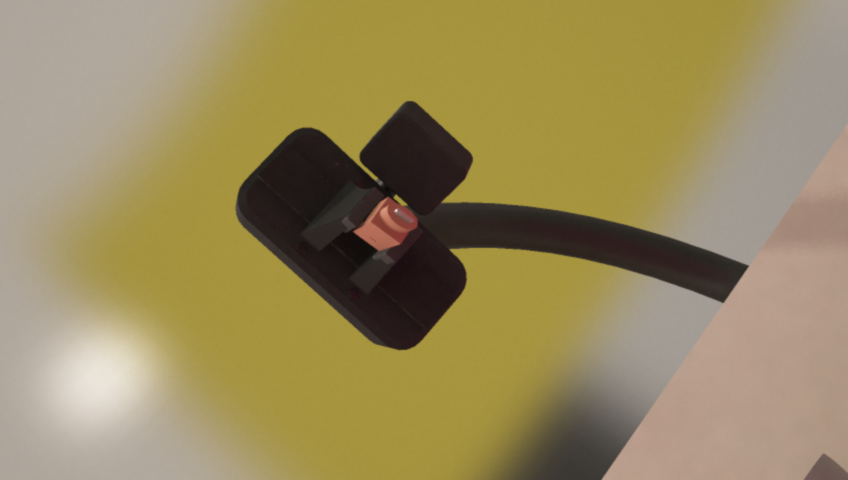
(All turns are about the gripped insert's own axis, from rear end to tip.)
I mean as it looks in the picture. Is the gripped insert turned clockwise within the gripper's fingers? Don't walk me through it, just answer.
no
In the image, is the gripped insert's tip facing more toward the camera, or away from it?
toward
